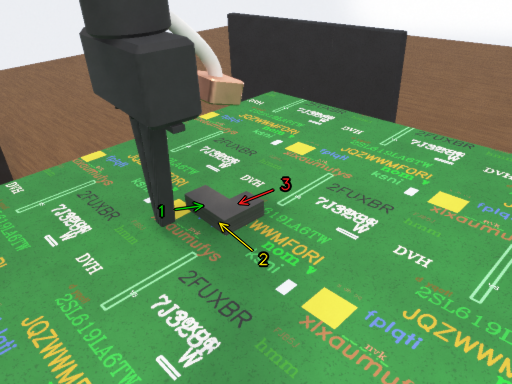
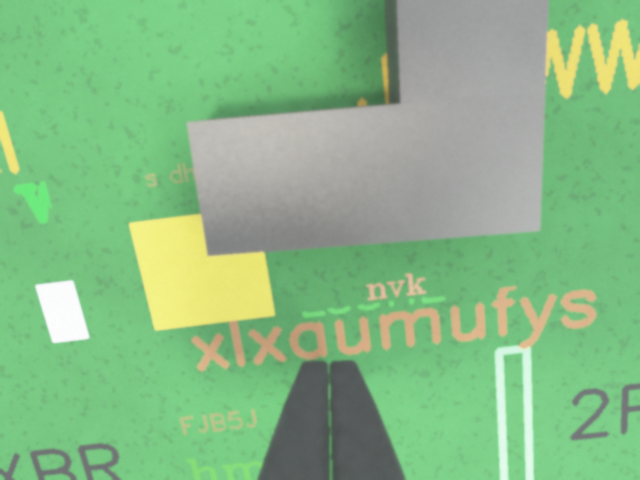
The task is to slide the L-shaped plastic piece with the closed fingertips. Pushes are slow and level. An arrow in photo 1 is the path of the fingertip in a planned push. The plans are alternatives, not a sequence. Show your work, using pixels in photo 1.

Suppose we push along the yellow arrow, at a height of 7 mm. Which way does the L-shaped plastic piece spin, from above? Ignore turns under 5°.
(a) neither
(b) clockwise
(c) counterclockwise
Center of mass: [223, 208]
Path: [252, 250] to [219, 223]
Looking along the push, its line passes 16 mm left of the center of mass.
Pushing on the left turns it clockwise.
Answer: b

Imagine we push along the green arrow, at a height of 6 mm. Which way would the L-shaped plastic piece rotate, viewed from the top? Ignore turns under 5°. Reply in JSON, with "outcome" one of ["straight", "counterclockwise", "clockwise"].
Center of mass: [223, 208]
Path: [175, 209] to [202, 205]
Looking along the push, its line passes 17 mm left of the center of mass.
Pushing on the left turns it clockwise.
Answer: {"outcome": "clockwise"}
